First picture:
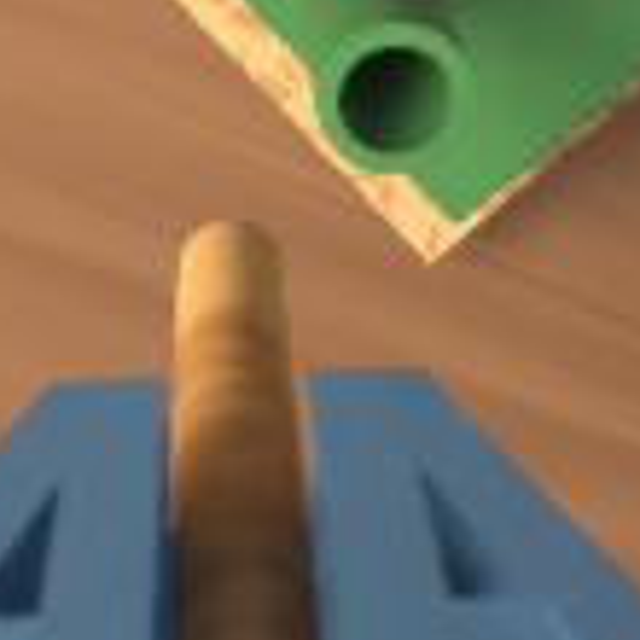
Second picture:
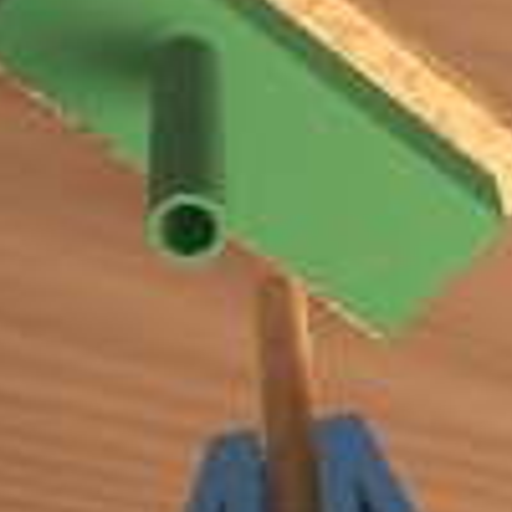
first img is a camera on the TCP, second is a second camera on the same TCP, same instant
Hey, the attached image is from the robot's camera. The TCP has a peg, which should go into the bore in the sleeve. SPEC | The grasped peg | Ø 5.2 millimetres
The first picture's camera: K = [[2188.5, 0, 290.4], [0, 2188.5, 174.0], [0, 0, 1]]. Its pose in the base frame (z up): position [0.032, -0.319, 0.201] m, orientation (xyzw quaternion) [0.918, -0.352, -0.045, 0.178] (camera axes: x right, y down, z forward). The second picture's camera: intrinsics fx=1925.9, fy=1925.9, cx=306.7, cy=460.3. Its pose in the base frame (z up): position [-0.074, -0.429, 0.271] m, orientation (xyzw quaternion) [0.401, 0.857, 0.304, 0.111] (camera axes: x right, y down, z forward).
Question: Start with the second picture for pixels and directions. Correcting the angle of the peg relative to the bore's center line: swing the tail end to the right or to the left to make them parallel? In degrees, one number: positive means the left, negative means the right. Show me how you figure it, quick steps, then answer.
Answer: Tip at (279, 296)
30 mm back along its center line: (295, 481)
If it were straight, that would be at (292, 472)
The difference has a component of 2.6 px to the right
At about 10.79 px/mm, that's 2.6 / 10.79 = 0.2 mm
Its tail end leans asin(0.2 / 30) = 0° that way
Final answer: 0
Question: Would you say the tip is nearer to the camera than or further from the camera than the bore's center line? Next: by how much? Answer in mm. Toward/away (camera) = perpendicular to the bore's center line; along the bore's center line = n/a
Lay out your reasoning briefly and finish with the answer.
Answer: The second picture: tip at (279, 296), bore at (188, 230)
The first picture: tip at (231, 268), bore at (395, 100)
Let g be the gap along the axis, d the offset away from the second picture's camera, and s the offset to the right in the second picture
s ≈ 9.6 mm
In the second picture it looks 6.9 mm out along the axis: 0.51 g + 0.86 d - 0.04 s = 6.9
In the first picture it looks 6.0 mm out along the axis: 0.34 g - 0.87 d - 0.35 s = 6.0
Solving: g = 19.5 mm, d = -3.1 mm
Final answer: 3.1 mm nearer
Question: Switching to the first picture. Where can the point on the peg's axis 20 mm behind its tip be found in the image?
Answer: (238, 444)
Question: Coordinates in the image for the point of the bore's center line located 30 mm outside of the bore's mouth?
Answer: (453, 316)
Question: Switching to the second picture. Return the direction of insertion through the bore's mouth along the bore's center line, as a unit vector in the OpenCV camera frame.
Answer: [-0.05, -0.61, 0.79]
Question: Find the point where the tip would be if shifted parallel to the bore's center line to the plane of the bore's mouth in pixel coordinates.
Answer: (272, 202)
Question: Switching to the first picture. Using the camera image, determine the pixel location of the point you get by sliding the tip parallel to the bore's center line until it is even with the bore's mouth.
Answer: (225, 135)
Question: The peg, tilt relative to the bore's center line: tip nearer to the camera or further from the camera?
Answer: further
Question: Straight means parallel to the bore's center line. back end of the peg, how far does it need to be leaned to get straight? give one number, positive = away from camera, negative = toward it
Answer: +2°
